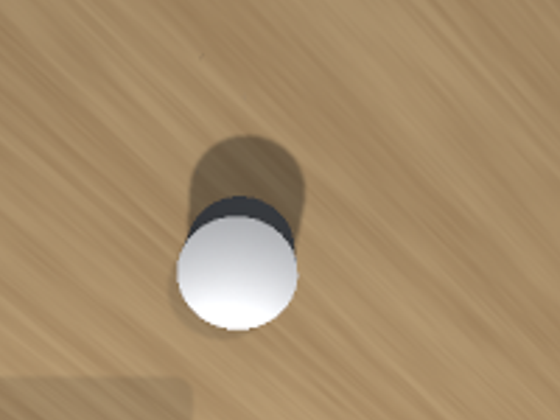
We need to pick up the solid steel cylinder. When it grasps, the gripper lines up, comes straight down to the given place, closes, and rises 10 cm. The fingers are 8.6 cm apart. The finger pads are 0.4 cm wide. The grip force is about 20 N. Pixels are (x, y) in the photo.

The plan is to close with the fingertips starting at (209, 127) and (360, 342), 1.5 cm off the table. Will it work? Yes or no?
No
